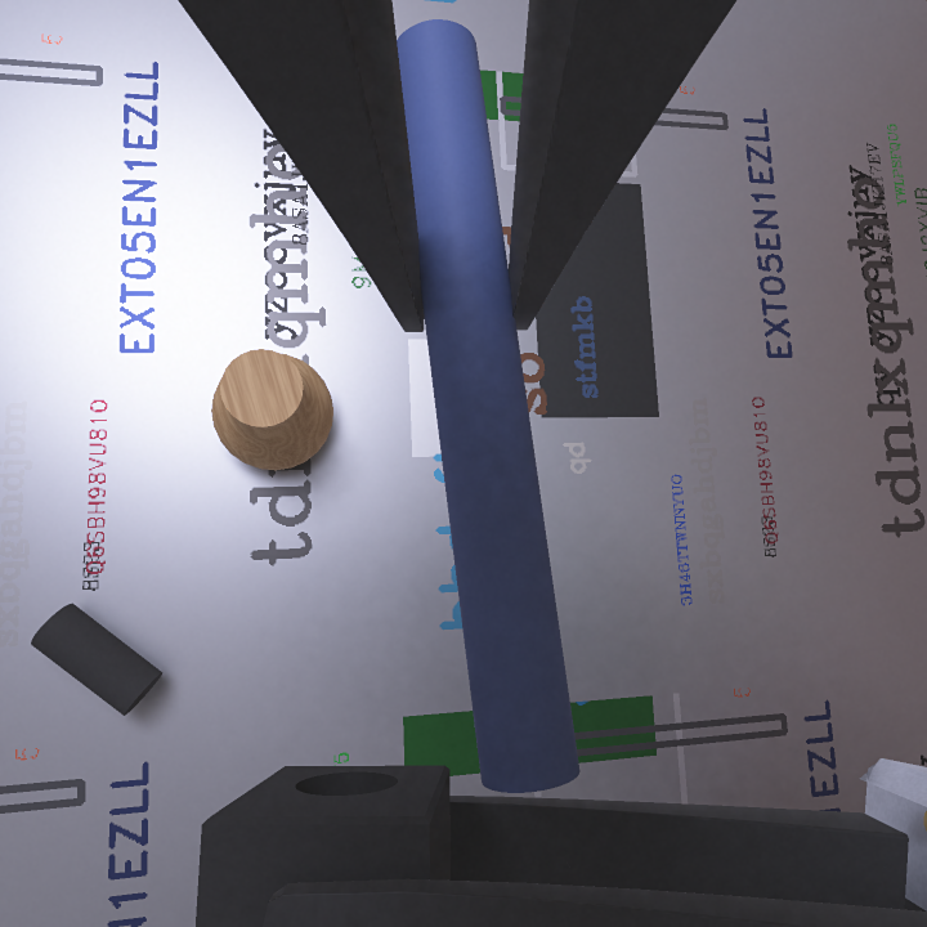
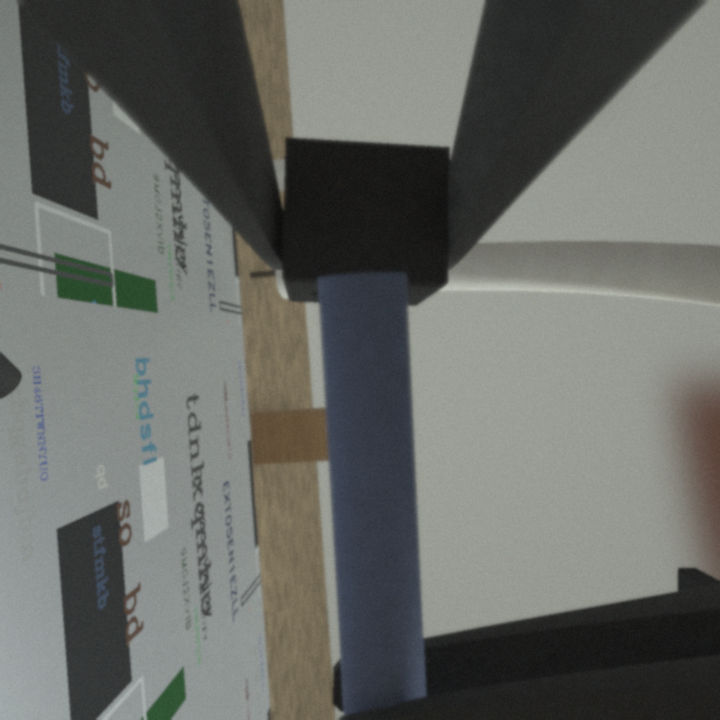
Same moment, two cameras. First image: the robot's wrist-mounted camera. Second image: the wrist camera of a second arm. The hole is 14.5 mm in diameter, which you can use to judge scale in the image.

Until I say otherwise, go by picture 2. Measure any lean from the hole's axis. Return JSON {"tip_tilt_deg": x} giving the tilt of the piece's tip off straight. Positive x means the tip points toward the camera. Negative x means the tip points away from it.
{"tip_tilt_deg": 6}
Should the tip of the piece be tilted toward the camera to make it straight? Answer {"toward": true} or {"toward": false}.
{"toward": false}
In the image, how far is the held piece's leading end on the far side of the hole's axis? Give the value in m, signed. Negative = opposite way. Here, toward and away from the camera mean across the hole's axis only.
-0.0261
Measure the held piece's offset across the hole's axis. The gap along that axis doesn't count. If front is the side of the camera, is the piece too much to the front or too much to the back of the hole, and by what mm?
Too much to the front, 26.1 mm.
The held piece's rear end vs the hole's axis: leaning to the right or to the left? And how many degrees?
Right, 4°
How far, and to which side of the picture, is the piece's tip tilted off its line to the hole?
4° to the left
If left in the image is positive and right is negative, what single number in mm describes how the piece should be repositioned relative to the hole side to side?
+2.7 mm
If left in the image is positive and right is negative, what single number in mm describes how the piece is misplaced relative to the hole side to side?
-2.7 mm
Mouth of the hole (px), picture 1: (347, 783)
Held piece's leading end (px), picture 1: (530, 775)
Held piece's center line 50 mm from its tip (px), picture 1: (484, 429)
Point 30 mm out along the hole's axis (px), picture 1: (351, 572)
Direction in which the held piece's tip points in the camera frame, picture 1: [0.13, 0.98, -0.14]
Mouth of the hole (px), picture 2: (346, 295)
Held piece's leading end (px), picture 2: (362, 276)
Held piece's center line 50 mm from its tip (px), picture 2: (378, 583)
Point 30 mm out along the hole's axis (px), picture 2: (343, 441)
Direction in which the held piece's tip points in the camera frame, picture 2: [-0.05, -1.00, -0.08]
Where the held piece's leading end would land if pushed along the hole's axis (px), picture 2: (362, 269)
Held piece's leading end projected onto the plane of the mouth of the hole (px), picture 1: (530, 783)
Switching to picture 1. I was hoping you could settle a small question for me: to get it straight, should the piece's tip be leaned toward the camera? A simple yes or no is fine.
Yes
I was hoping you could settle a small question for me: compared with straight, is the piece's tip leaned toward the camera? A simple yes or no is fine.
No
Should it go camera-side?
No.
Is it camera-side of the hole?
Yes.
